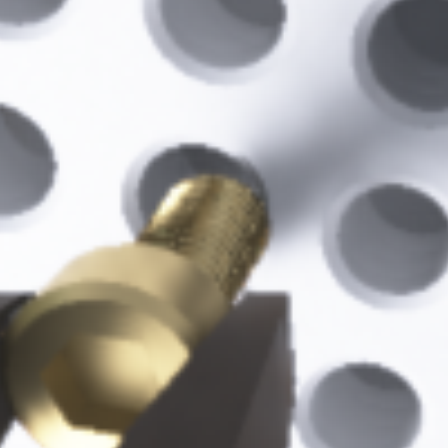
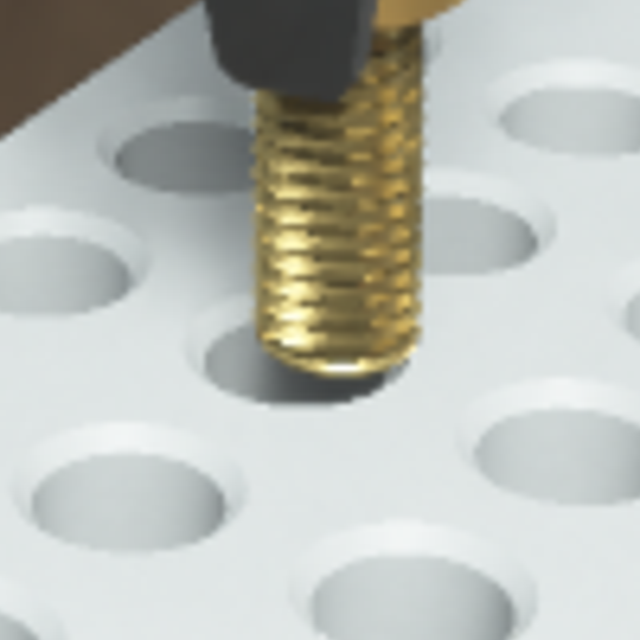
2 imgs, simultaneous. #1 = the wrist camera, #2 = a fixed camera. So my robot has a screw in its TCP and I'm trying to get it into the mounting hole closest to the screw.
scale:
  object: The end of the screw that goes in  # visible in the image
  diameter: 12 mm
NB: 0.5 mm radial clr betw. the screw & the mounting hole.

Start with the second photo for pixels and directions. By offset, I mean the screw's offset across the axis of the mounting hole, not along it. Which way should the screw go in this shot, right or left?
It should go left.
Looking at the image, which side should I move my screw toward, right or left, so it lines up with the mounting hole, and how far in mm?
Left, 2.8 mm
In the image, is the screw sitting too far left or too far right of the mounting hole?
Right
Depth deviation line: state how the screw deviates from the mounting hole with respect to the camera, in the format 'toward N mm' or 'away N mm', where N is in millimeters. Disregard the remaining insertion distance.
away 1.5 mm
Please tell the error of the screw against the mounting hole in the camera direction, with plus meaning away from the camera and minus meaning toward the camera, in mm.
+1.5 mm
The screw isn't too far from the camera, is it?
Yes, it is.
